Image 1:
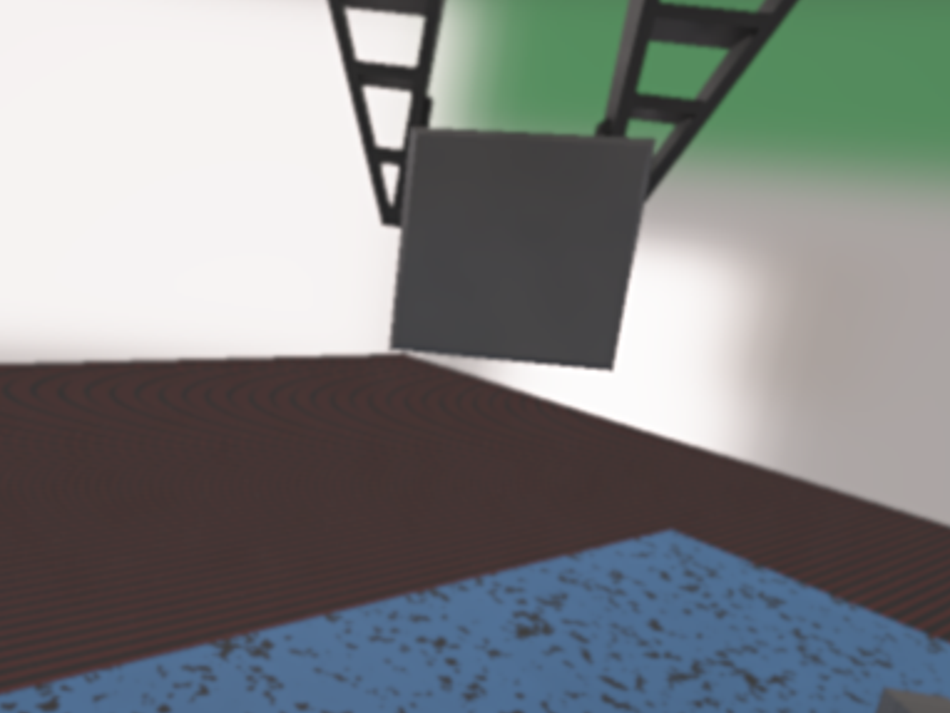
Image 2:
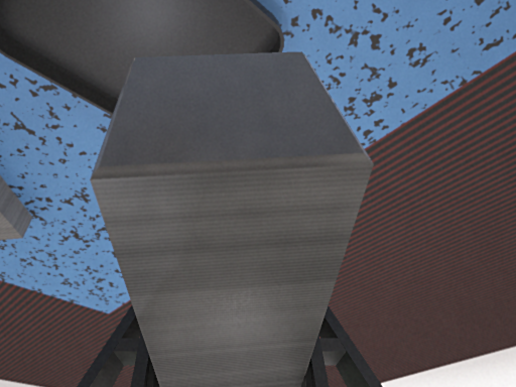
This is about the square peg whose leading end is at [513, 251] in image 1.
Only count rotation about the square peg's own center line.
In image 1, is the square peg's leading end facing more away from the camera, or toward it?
Toward
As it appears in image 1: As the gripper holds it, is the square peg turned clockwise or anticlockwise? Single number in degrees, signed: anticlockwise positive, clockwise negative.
4.4
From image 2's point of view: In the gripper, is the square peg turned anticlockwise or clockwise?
Anticlockwise
